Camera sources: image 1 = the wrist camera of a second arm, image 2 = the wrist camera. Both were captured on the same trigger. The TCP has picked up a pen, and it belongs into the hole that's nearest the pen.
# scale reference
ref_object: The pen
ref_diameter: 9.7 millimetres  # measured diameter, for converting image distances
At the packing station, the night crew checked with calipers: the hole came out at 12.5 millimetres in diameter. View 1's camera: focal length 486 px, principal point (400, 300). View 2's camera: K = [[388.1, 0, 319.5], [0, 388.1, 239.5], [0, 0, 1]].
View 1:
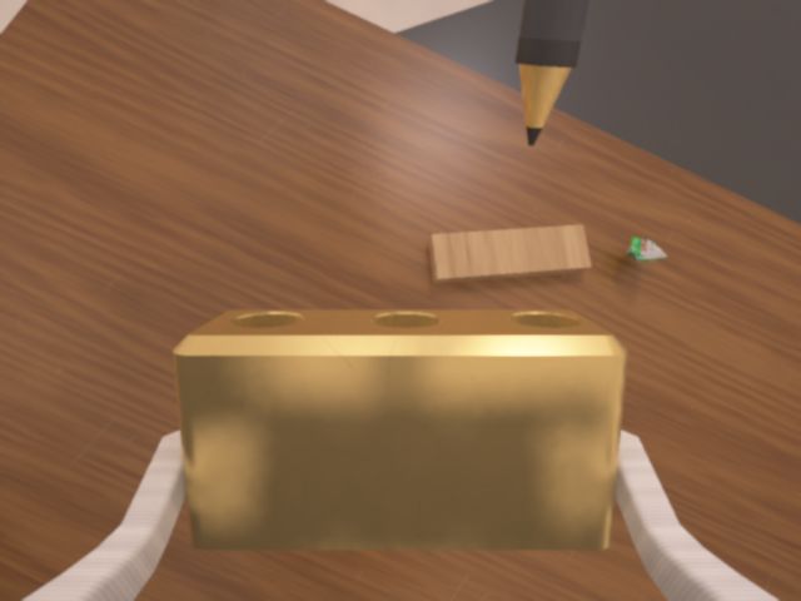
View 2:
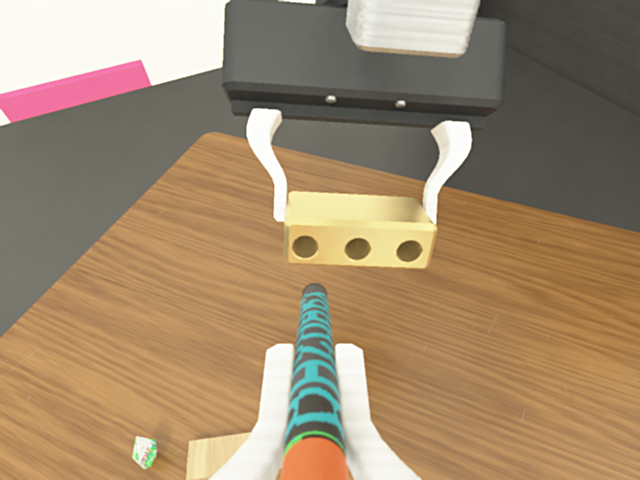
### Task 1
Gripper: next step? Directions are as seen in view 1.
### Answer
Swing the pen's tail end 8° left and 18° farther from the camera, pivoting on its leading end. Shift the pen 3.8 mm right. Then push it straight in.

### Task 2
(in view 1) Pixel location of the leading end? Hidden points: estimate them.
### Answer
(531, 145)

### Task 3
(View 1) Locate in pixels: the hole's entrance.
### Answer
(544, 319)

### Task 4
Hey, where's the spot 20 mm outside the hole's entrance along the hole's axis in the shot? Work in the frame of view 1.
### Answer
(550, 207)

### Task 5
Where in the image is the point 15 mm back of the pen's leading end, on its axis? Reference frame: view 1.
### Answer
(548, 48)

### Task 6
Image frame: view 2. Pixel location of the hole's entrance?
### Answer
(305, 247)

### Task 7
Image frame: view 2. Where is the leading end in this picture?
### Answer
(314, 286)

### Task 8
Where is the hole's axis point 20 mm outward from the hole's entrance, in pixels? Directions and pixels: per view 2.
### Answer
(305, 269)

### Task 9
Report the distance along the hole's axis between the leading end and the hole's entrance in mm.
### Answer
30.7 mm

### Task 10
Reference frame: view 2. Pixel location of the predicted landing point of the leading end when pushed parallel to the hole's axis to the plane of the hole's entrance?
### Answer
(312, 249)

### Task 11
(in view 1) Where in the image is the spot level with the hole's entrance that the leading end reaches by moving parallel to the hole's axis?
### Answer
(522, 317)
